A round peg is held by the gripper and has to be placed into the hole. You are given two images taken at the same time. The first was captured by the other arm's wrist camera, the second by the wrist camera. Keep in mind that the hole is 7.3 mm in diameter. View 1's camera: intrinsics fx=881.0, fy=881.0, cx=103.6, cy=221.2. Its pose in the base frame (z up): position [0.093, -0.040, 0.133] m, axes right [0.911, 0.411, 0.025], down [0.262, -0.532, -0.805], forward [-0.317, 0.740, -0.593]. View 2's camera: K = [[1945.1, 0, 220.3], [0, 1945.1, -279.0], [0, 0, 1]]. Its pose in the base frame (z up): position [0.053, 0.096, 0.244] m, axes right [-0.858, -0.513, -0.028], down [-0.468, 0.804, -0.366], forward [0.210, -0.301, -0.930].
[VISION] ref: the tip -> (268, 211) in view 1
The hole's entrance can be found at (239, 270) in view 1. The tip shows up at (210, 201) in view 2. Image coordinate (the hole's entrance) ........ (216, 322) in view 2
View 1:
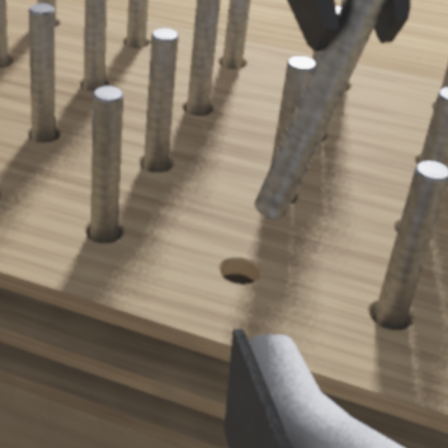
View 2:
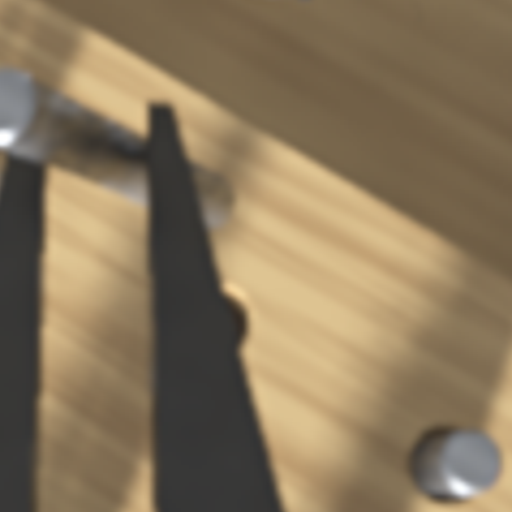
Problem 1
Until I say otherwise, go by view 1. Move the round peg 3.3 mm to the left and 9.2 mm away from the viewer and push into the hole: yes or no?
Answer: No. Tilt the round peg's top 13° to the left and 5° toward the viewer, pivoting on its tip. Then make that move, and slide it straight in.

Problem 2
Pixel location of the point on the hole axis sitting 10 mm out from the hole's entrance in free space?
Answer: (246, 227)

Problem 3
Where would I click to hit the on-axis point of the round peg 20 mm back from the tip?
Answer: (317, 104)

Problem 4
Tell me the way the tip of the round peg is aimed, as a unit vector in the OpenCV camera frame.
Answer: [-0.26, 0.80, 0.55]

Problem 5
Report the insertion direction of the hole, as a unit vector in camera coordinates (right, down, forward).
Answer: [-0.03, 0.81, 0.59]

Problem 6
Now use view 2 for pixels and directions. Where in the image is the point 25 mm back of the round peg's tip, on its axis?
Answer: (130, 164)

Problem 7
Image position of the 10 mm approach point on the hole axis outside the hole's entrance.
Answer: (213, 314)

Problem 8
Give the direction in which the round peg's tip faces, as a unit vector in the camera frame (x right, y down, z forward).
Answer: [0.27, 0.35, 0.90]

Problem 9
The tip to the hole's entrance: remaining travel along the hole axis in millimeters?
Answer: 20.5 mm

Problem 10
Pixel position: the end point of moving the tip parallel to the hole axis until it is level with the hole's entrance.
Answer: (216, 227)

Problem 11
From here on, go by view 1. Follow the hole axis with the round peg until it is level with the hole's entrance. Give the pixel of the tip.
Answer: (253, 305)
